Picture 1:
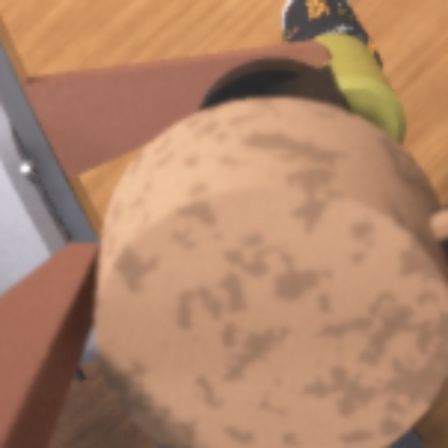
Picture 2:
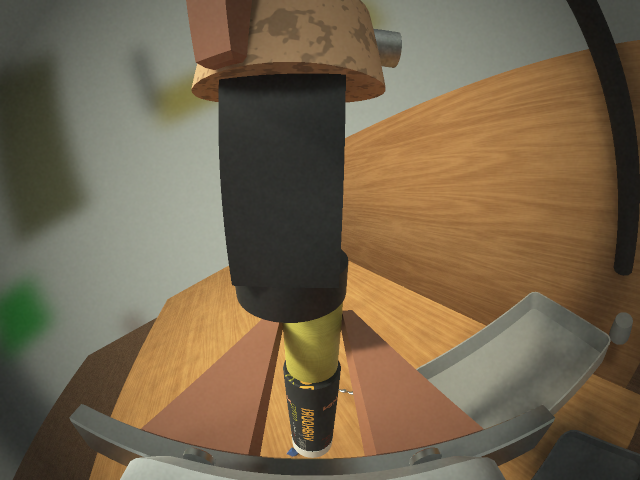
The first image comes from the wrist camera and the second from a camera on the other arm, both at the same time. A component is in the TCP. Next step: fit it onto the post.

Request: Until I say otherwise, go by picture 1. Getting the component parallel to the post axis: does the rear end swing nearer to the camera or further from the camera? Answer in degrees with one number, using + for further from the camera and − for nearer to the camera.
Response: 0.0
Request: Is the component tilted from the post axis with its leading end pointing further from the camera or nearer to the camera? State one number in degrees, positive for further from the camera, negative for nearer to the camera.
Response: 0.0
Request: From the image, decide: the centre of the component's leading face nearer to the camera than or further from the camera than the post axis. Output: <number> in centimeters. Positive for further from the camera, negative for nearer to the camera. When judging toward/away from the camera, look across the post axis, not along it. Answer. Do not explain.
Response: -0.24
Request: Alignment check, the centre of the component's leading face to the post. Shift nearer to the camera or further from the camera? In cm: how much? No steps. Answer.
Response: 0.24 cm further
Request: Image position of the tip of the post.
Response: x=352, y=132
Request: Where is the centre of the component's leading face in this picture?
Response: x=275, y=135
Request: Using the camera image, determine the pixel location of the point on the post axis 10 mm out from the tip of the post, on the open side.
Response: x=357, y=149
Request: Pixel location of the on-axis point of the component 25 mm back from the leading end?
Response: x=275, y=185
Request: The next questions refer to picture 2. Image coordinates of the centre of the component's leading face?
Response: x=291, y=289
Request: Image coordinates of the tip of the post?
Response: x=312, y=271
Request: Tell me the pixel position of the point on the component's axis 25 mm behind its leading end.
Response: x=288, y=201
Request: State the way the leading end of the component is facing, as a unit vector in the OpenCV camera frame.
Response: [-0.01, 0.94, 0.34]
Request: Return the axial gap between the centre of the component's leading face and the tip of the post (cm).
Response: 0.17
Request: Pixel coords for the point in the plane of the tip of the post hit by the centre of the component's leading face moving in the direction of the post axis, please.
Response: x=291, y=294
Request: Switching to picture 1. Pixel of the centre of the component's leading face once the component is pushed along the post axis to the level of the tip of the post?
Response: x=275, y=132
